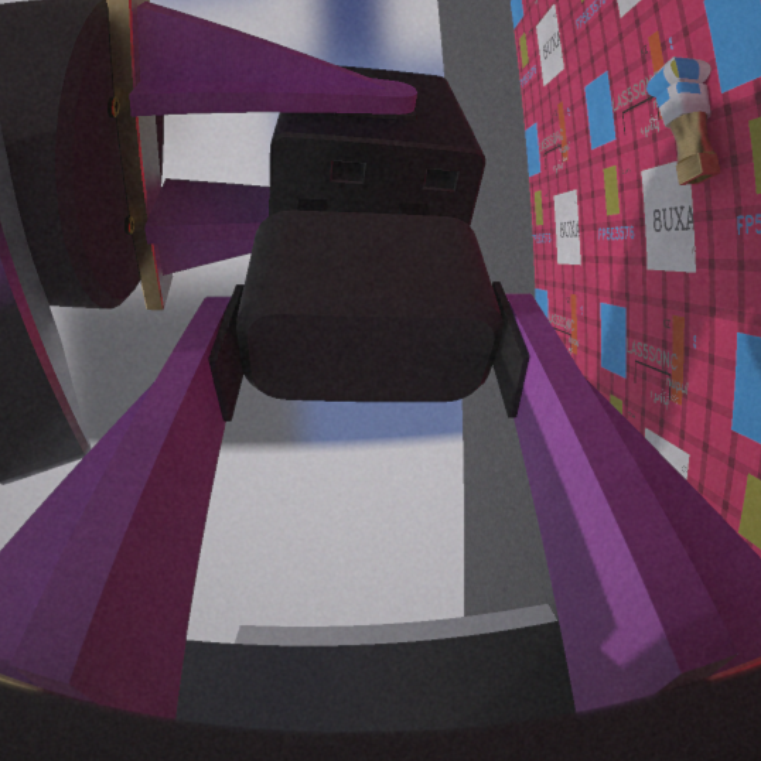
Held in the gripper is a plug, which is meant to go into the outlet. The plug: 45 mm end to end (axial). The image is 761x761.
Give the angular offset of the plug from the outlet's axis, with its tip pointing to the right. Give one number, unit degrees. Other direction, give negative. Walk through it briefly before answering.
Tip at [363, 207]
30 mm back along its center line: [367, 298]
If it were straight, that would be at [367, 297]
The difference has a component of 0.6 px to the left
At about 5.66 px/mm, that's 0.6 / 5.66 = 0.1 mm
Its back end leans asin(0.1 / 30) = 0° that way
So: 0
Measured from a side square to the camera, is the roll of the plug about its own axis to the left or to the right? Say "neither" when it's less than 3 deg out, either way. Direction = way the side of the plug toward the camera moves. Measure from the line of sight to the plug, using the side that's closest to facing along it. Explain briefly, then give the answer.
Across its tip, its midline runs from [298, 205] to [426, 210]
Square to the camera, that would run from [299, 210] to [426, 204]
So it's rolled about 6° to the right
So: right
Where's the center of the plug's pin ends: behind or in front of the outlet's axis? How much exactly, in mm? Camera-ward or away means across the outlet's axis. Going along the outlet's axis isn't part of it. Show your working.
Tip at [363, 207], outlet at [394, 176]
Gap along the axis ≈ 8.9 mm
Pushed straight in, it lands at [362, 187]
Its miss has a component of 8.3 px away from the viewer
Scale that way ≈ 3.72 px/mm
Offset = 8.3 / 3.72 = 2.2 mm
So: 2.2 mm behind
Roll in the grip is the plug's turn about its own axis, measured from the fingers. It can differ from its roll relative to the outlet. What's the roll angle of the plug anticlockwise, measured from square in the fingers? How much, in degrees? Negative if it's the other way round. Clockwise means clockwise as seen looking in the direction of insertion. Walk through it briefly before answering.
Across its tip, its midline runs from [298, 205] to [426, 210]
Square in the fingers, that would run from [299, 209] to [426, 206]
So it's rolled about 4° clockwise
So: -4
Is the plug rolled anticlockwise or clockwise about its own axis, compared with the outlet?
anticlockwise
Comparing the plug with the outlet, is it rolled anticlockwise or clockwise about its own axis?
anticlockwise
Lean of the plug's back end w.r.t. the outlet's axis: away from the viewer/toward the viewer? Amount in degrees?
0 deg
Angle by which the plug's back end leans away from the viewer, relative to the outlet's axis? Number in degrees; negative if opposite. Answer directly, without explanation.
0
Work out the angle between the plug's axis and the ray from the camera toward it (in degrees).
32
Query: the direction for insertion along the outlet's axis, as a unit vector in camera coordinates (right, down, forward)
[-0.06, -0.60, 0.80]
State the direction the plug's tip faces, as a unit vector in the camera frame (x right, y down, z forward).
[-0.05, -0.61, 0.79]
